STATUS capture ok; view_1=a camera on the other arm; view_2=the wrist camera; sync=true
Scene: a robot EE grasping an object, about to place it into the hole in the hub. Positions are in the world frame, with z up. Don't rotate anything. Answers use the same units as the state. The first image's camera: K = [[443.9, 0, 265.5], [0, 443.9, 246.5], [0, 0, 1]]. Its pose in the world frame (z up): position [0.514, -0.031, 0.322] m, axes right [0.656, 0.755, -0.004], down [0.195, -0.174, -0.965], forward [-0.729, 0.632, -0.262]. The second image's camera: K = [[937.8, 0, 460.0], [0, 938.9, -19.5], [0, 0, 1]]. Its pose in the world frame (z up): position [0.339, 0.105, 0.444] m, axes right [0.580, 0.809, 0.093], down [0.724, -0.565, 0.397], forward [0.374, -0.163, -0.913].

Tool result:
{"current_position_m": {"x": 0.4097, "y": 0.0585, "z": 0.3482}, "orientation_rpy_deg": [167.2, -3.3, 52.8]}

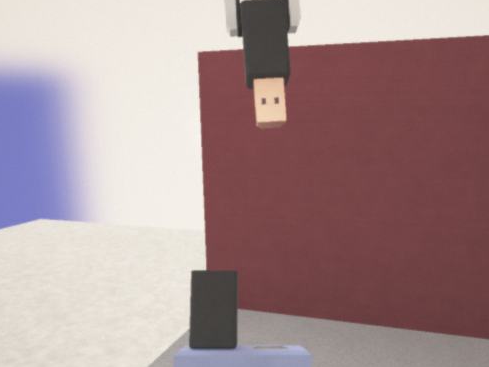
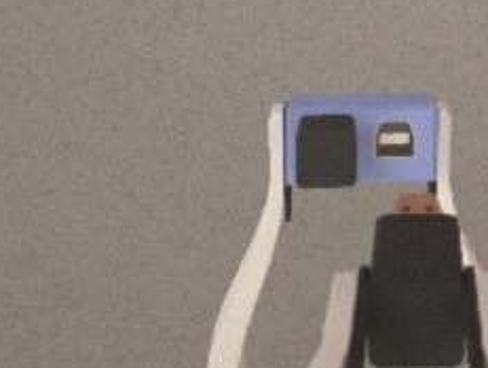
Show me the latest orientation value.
[167.2, -3.3, 52.8]
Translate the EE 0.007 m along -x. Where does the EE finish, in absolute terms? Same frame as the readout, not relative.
{"x": 0.4027, "y": 0.0585, "z": 0.3482}
